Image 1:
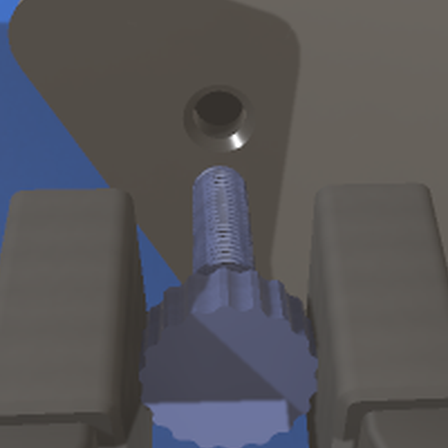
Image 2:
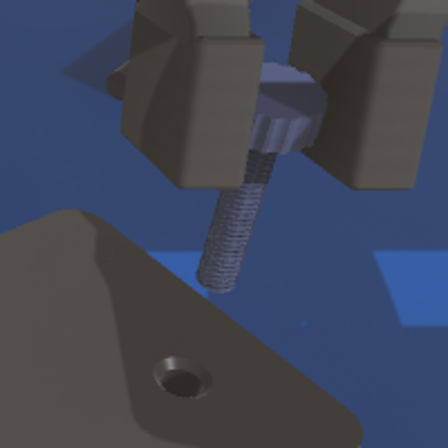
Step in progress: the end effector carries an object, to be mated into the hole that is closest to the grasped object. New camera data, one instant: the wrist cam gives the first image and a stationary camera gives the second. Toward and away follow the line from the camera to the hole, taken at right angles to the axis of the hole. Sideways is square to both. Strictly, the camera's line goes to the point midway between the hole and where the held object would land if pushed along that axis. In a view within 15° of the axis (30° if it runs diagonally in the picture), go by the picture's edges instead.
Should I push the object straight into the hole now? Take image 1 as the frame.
Yes. It's lined up and straight, so guide it straight in.
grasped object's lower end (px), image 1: [220, 189]
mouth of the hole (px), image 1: [219, 119]
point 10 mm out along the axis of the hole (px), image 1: [221, 159]
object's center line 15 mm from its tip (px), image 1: [224, 276]
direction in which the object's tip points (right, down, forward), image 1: [-0.11, -0.50, 0.86]
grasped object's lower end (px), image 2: [215, 280]
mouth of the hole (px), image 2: [183, 377]
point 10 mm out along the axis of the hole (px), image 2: [201, 320]
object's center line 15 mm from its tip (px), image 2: [245, 183]
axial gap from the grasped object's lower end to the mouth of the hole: 16.5 mm
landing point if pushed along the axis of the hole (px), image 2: [184, 377]
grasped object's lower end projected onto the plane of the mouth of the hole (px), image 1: [217, 119]

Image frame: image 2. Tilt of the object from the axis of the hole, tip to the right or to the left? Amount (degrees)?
0°
